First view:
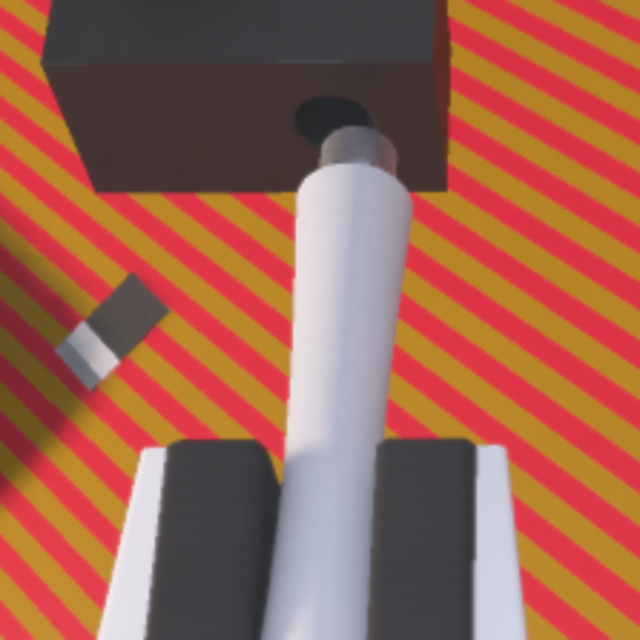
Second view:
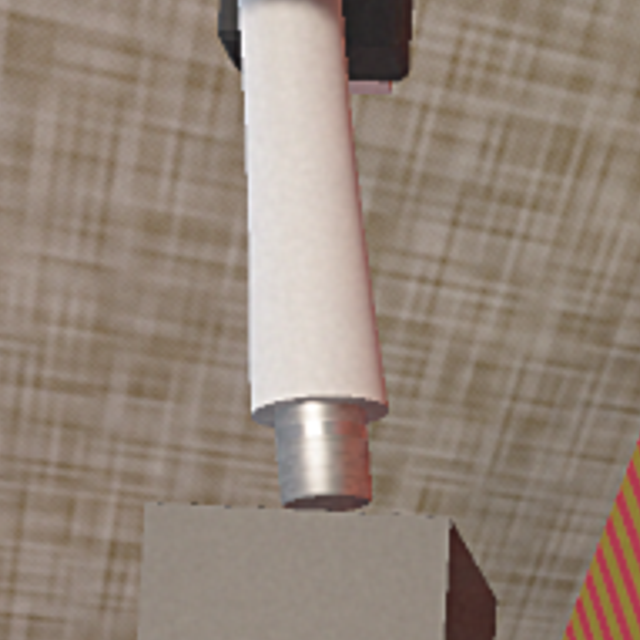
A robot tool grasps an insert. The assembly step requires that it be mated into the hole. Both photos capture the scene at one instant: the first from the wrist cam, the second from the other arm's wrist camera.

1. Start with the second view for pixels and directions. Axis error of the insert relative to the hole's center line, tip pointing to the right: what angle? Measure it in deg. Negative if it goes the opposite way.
+7
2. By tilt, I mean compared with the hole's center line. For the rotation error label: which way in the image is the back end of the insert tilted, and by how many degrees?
Left, 7°
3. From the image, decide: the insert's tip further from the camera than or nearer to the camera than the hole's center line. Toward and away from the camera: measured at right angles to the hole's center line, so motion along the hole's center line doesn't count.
Further
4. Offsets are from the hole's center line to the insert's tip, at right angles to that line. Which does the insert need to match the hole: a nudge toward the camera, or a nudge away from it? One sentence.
It needs a nudge toward the camera.
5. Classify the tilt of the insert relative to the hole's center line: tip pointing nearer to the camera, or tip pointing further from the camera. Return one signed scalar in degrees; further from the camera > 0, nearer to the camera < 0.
-1
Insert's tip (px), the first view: (359, 153)
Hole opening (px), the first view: (334, 125)
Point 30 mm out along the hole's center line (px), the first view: (312, 453)
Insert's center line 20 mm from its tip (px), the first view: (342, 351)
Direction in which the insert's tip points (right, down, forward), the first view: [-0.02, -0.84, 0.54]
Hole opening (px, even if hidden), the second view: (350, 573)
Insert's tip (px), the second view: (327, 504)
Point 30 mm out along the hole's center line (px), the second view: (377, 88)
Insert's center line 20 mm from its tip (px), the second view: (303, 188)
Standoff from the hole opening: 4.6 mm
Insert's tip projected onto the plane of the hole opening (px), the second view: (323, 577)
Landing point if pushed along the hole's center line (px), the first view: (362, 106)
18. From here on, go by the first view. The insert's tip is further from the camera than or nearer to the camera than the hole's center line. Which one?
Nearer
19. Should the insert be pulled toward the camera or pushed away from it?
pushed
